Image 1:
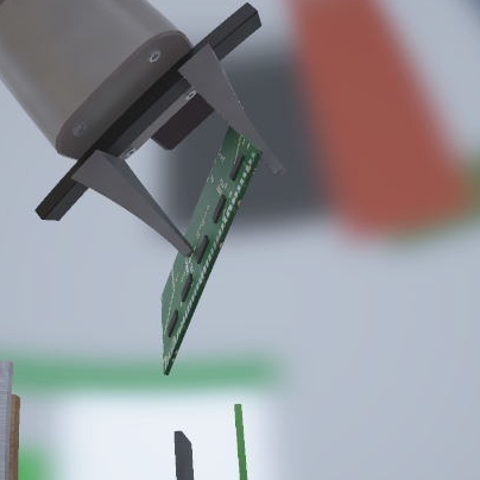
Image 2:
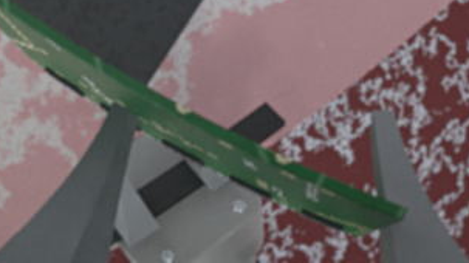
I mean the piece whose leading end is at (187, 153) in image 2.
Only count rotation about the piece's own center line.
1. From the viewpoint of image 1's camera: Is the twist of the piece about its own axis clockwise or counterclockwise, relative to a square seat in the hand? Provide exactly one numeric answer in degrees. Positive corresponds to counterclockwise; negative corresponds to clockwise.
25
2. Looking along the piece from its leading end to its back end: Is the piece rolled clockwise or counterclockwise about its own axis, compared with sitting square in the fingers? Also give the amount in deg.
Counterclockwise, 25°
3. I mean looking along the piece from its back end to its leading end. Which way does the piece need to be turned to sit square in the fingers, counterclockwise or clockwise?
Counterclockwise
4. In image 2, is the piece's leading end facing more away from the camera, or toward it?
Away
